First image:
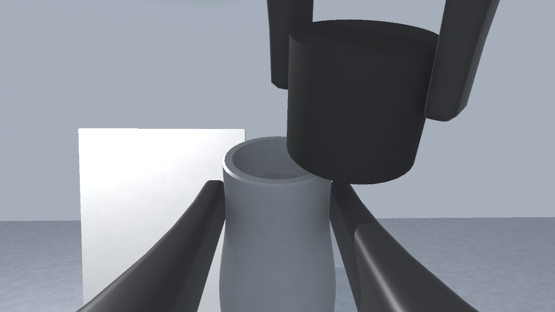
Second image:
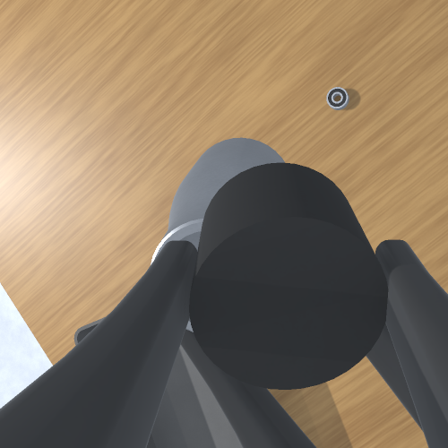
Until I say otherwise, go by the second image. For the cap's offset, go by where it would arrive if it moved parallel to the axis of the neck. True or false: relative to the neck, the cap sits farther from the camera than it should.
False
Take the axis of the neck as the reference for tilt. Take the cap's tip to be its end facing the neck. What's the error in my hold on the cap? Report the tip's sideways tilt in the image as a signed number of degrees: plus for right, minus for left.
-5°
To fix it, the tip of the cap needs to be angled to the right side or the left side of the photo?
It needs to be angled to the right side.
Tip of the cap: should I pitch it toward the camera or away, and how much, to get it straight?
Away, 4°
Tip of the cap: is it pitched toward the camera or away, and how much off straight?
Toward, 4°
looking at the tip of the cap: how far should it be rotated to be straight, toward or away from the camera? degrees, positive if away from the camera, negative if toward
+4°
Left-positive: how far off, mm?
-13.1 mm
